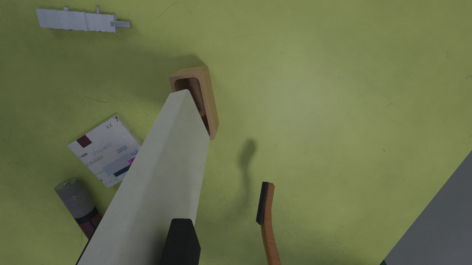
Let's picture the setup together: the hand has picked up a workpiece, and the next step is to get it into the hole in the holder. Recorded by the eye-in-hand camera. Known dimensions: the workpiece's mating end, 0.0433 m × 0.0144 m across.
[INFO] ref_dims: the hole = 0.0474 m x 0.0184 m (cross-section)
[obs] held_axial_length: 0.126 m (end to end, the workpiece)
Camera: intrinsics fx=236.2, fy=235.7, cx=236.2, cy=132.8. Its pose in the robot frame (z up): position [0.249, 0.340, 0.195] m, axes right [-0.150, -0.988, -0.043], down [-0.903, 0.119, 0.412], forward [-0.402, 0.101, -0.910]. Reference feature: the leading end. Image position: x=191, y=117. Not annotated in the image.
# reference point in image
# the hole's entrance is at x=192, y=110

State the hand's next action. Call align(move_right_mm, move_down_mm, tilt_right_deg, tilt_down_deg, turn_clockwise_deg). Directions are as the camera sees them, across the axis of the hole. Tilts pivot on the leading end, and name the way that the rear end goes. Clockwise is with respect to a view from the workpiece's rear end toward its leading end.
align(-0.5, -2.4, -2, -12, 7)
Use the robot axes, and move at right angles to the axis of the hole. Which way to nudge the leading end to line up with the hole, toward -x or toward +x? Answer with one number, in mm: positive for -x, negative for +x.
-2.5
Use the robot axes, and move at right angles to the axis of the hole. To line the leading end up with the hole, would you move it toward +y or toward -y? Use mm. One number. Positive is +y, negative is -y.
0.1
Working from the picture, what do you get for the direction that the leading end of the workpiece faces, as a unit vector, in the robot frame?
[0.20, 0.00, -0.98]
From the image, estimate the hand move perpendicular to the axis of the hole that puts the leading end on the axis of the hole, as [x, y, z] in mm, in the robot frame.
[2.5, 0.1, 0.0]
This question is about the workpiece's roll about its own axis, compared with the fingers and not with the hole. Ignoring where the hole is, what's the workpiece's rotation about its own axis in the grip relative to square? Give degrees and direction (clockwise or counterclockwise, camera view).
13° counterclockwise
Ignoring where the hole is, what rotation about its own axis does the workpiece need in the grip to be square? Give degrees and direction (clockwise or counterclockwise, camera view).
13° clockwise
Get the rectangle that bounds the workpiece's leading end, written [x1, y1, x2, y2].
[169, 89, 209, 142]
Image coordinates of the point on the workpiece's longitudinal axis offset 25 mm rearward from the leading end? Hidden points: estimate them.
x=184, y=139
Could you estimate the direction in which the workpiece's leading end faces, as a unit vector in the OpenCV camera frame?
[0.02, -0.59, 0.81]
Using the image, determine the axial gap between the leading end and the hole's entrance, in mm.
9.8
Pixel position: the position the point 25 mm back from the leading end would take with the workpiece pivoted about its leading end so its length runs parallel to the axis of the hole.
x=182, y=132
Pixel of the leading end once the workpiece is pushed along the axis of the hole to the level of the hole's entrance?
x=193, y=113
